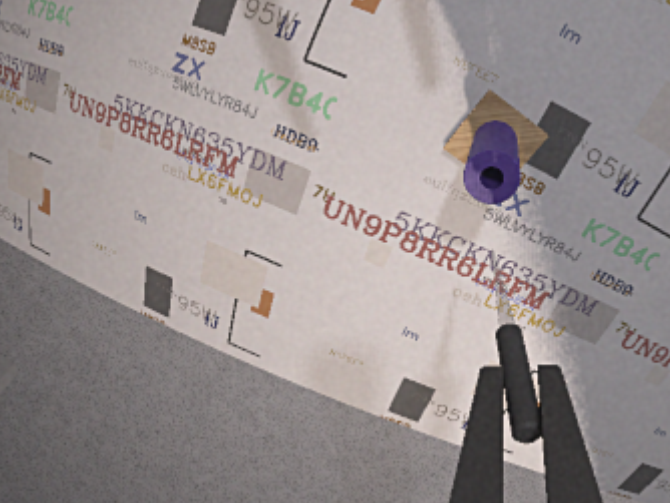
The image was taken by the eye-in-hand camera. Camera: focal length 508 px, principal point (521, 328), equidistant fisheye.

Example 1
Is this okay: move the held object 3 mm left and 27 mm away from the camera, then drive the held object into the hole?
No. That move goes the wrong way. Swing the held object's back end 6.9 degrees left and 3.6 degrees toward the camera, pivoting on its tip. Move the held object 3 mm left and 27 mm toward the camera. Then slide it straight in.
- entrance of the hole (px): (491, 177)
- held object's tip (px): (492, 250)
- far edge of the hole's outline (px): (490, 189)
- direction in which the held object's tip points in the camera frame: [-0.14, -0.61, 0.78]
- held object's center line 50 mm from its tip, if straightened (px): (489, 318)
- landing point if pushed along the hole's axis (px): (493, 239)
